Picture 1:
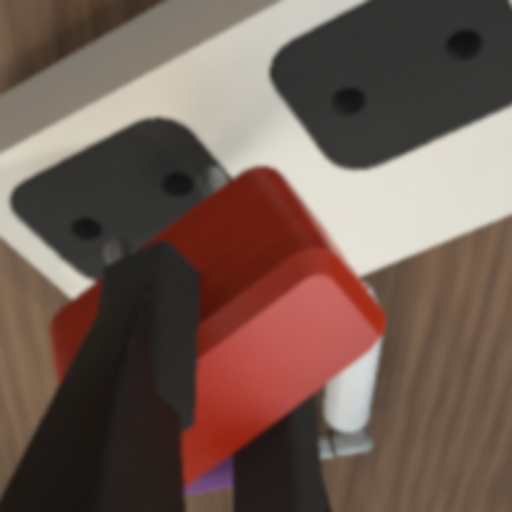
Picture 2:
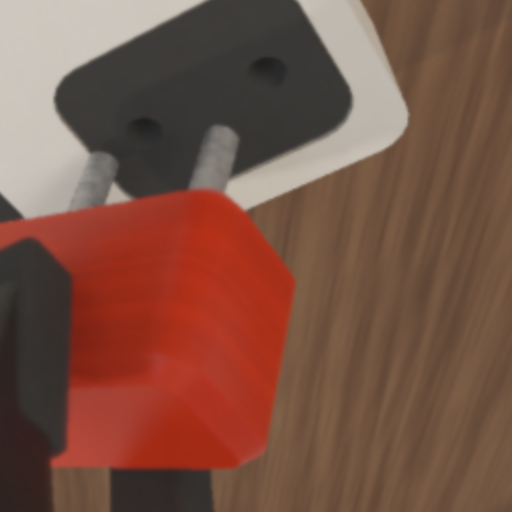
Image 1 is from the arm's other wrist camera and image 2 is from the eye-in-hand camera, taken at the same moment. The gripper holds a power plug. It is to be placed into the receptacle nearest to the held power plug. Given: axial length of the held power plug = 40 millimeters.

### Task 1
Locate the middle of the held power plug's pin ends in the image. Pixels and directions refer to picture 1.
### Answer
[163, 211]
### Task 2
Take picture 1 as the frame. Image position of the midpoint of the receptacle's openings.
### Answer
[131, 207]
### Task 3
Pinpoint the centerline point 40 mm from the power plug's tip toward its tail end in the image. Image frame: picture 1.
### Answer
[236, 390]
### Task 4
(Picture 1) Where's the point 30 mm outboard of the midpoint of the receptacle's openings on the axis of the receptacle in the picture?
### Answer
[111, 356]
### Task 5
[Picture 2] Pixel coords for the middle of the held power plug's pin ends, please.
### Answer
[161, 147]
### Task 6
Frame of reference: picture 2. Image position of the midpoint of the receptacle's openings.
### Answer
[203, 104]
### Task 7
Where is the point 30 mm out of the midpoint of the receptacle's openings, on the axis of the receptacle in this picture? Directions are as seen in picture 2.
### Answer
[226, 271]
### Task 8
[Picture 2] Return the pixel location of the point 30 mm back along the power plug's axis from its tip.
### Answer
[96, 344]
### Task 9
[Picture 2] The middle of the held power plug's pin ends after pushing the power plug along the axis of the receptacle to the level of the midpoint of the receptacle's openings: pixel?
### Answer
[159, 124]
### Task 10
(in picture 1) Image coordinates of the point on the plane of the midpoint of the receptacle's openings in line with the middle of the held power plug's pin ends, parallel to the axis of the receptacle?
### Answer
[165, 191]
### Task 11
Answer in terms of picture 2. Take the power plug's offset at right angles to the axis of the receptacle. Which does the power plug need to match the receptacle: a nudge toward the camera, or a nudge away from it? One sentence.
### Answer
It needs a nudge toward the camera.
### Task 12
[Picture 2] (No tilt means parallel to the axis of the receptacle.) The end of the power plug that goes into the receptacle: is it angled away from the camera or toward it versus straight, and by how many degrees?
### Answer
Toward the camera, 7.7°
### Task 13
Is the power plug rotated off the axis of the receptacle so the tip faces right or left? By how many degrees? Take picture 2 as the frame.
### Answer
right, 17.6°
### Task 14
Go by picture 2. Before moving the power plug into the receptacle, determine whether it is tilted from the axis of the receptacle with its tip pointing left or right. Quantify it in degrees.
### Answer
right, 17.6°
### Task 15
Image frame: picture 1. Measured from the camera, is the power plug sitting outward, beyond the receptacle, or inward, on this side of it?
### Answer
Inward
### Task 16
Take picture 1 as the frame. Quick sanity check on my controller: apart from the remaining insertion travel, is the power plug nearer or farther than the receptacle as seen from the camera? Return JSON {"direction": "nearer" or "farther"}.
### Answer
{"direction": "nearer"}
